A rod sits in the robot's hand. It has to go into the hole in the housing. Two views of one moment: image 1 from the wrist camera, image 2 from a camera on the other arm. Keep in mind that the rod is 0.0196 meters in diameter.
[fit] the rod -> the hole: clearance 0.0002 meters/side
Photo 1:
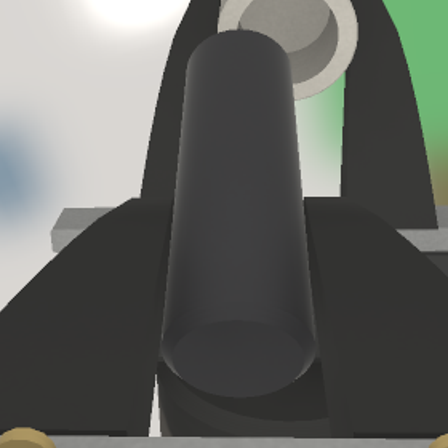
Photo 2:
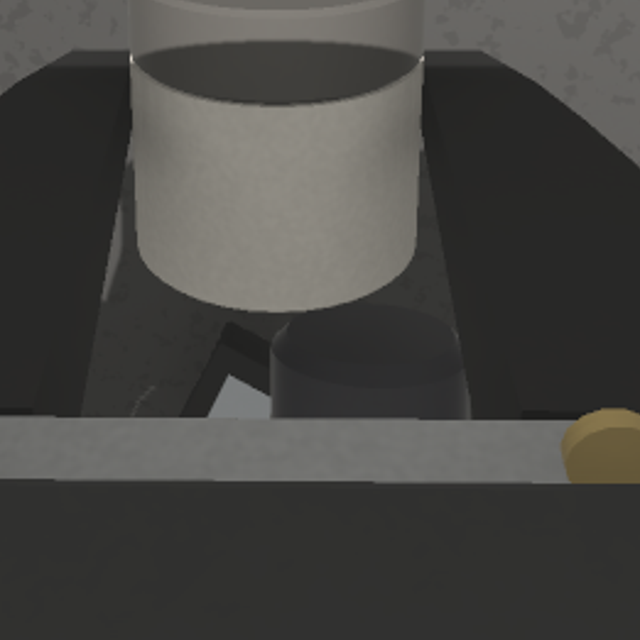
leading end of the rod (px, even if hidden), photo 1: (239, 70)
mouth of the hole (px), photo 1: (287, 37)
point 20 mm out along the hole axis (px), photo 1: (291, 74)
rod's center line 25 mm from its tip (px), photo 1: (238, 156)
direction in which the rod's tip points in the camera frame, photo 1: [0.03, -0.66, 0.75]
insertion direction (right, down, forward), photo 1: [0.05, -0.46, 0.88]
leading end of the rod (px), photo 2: (370, 332)
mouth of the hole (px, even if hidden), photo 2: (276, 236)
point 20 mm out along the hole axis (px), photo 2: (276, 406)
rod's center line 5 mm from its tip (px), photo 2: (369, 381)
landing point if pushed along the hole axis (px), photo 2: (372, 253)
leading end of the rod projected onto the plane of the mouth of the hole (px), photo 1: (239, 54)

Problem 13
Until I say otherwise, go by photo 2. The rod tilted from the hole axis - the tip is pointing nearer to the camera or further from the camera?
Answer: further

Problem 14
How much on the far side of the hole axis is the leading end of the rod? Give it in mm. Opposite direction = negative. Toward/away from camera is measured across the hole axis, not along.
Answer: -3

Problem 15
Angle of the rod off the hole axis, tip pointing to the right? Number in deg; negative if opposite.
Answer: 0.0

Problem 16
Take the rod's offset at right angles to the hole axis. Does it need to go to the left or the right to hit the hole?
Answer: left

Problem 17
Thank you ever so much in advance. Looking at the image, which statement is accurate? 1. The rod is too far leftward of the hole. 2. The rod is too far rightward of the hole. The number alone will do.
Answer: 2
